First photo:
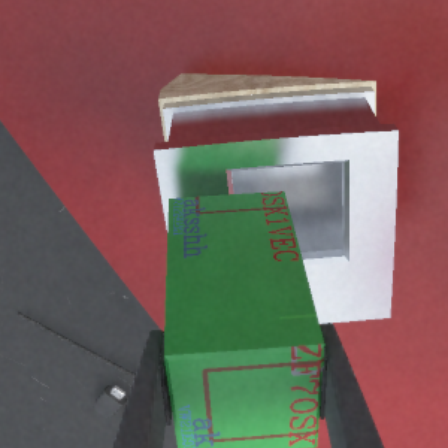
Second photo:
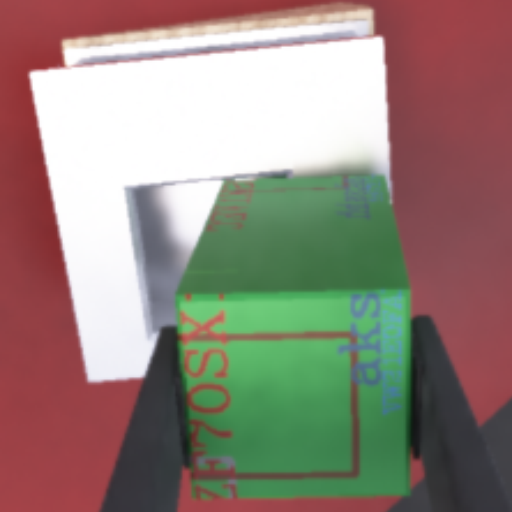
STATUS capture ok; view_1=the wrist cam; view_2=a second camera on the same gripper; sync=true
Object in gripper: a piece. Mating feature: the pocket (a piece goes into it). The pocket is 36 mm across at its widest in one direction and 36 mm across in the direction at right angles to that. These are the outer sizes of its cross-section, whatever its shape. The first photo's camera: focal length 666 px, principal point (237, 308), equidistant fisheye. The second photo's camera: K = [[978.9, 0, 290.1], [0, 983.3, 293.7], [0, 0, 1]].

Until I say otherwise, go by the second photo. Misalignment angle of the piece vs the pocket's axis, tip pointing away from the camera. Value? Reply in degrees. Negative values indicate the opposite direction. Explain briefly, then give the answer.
If it were straight, the piece would be seen about 19° from end-on
It's seen about 18° from end-on
Its rear end leans 19 - 18 = 1° toward the camera, so its tip points away from the camera
Final answer: 1
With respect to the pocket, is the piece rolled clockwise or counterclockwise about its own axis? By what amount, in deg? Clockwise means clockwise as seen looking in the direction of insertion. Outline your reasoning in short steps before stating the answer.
Across its tip, its midline runs from (231, 255) to (381, 252)
Matched to the pocket, that would run from (232, 259) to (381, 248)
So it's rolled about 3° clockwise
Final answer: Clockwise, 3°
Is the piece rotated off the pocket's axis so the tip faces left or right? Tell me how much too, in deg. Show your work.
Tip at (306, 253)
50 mm back along its center line: (300, 343)
If it were straight, that would be at (313, 346)
The difference has a component of 13.5 px left
At about 5.66 px/mm, that's 13.5 / 5.66 = 2.4 mm
Its rear end leans asin(2.4 / 50) = 3° that way, so its tip points right
Final answer: Right, 3°
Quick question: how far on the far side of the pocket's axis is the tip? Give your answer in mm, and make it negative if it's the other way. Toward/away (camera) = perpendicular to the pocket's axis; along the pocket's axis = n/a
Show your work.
The second photo: tip at (306, 253), pocket at (217, 258)
The first photo: tip at (229, 241), pocket at (291, 217)
Let g be the gap along the axis, d the offset away from the second photo's camera, and s the offset to the right in the second photo
s ≈ 20.2 mm
In the second photo it looks -4.5 mm out along the axis: 0.33 g + 0.93 d - 0.12 s = -4.5
In the first photo it looks 4.2 mm out along the axis: 0.5 g - 0.83 d - 0.22 s = 4.2
Solving: g = 8.5 mm, d = -5.3 mm
Final answer: -5.3
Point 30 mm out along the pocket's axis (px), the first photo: (300, 268)
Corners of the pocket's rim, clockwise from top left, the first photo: (231, 173), (344, 164), (345, 258), (241, 267)
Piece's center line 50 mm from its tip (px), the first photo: (240, 345)
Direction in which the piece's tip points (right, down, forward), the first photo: [-0.07, -0.62, 0.78]
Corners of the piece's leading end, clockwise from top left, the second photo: (227, 182), (381, 178), (382, 322), (236, 325)
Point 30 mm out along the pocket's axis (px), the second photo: (209, 306)
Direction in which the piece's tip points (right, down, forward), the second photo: [0.04, -0.35, 0.94]
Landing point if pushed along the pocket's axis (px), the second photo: (305, 241)
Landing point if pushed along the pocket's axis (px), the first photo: (228, 228)
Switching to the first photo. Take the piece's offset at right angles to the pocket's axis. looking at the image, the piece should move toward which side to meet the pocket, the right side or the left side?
the right side
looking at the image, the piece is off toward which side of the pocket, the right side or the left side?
the left side
